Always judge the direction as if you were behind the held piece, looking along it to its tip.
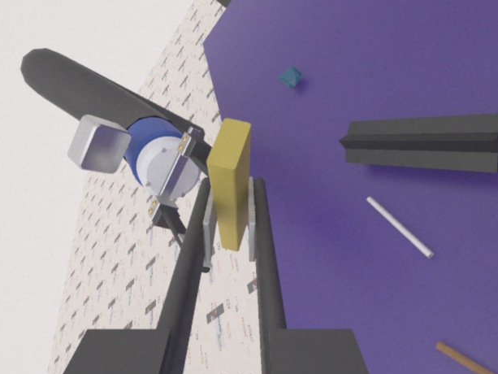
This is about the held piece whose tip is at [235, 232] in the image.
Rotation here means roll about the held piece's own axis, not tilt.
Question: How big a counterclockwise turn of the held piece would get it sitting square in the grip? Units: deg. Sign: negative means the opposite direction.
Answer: 16
